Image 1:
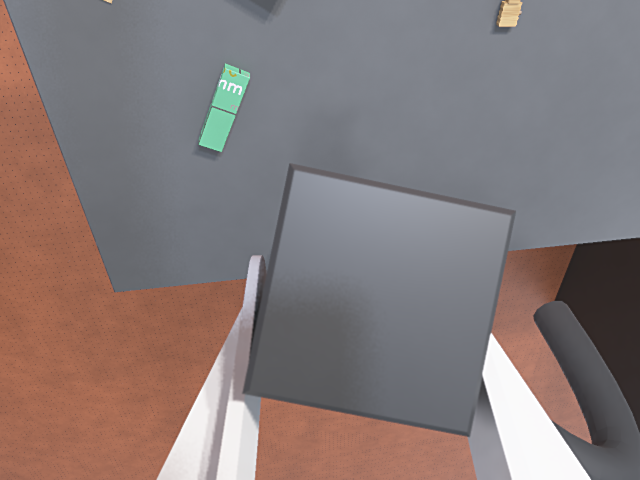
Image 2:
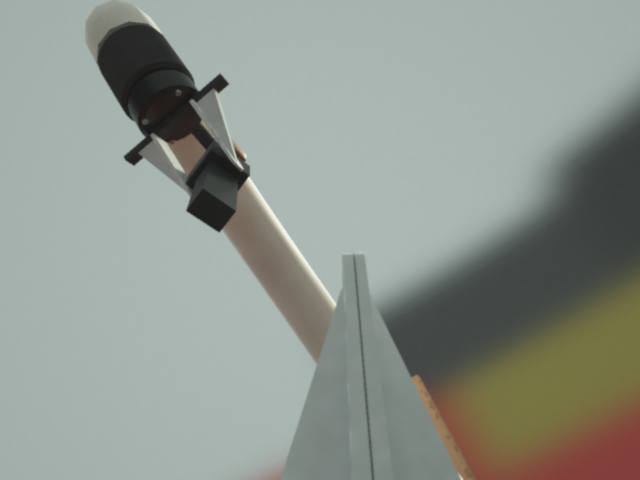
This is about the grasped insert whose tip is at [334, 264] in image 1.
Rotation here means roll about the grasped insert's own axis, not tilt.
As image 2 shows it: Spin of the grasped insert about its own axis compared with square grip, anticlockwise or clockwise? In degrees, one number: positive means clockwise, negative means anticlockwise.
-13
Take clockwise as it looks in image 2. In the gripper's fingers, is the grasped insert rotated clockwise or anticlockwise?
anticlockwise
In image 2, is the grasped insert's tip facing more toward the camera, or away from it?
toward
